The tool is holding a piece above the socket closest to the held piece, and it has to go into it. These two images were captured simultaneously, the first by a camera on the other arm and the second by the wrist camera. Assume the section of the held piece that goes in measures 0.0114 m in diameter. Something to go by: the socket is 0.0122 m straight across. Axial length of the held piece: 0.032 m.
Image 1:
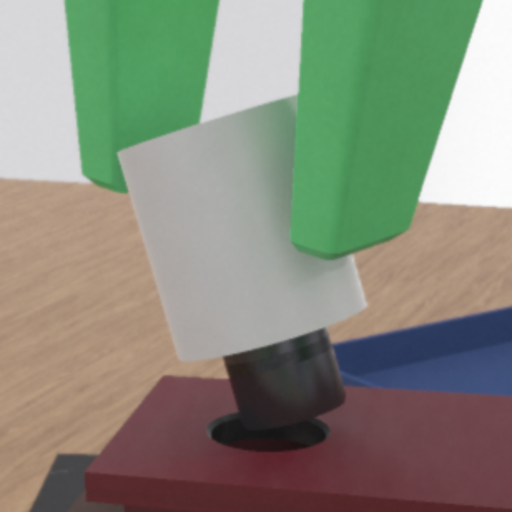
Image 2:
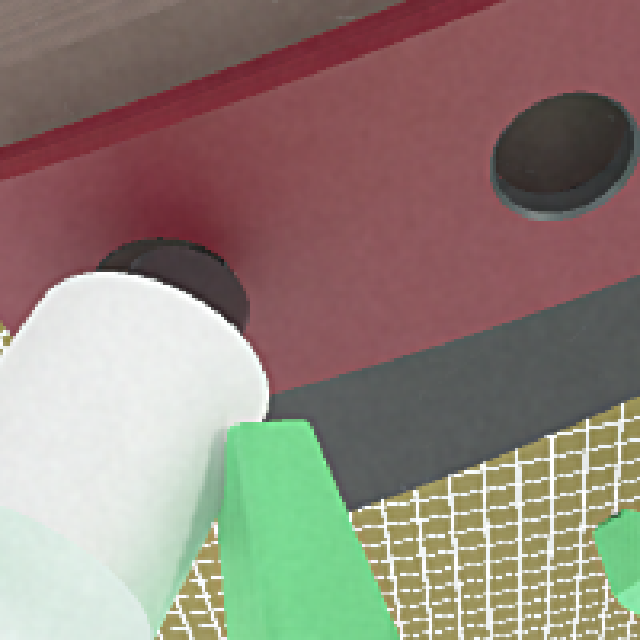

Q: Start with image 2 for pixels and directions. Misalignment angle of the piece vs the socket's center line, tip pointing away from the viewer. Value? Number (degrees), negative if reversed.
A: -3
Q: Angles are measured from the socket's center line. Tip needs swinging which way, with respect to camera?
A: Away from the camera.
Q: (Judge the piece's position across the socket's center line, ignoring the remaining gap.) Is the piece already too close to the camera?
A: Yes
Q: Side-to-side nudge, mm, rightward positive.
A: -2.2 mm
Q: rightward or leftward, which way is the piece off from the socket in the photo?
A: rightward
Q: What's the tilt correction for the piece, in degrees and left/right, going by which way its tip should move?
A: 18° left
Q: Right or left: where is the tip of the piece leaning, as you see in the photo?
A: right
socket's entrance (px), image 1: [267, 430]
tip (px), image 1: [295, 413]
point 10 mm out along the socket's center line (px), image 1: [268, 341]
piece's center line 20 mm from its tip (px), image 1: [242, 234]
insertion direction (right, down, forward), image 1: [0.06, 0.95, 0.30]
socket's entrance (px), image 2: [164, 293]
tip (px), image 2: [190, 294]
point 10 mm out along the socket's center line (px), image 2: [155, 374]
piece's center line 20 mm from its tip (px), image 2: [90, 463]
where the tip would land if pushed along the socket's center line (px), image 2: [191, 280]
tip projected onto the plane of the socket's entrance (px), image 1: [294, 430]
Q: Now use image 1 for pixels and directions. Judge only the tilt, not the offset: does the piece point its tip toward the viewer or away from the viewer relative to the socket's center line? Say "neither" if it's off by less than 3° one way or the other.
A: toward
